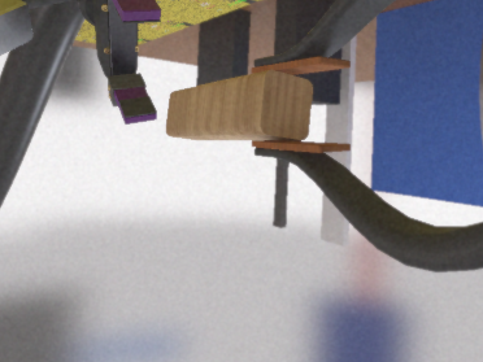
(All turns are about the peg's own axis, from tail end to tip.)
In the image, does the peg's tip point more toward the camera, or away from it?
away
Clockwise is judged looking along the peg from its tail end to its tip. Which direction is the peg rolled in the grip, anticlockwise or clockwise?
clockwise
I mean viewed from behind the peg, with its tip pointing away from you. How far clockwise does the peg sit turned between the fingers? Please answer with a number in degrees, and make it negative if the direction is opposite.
9
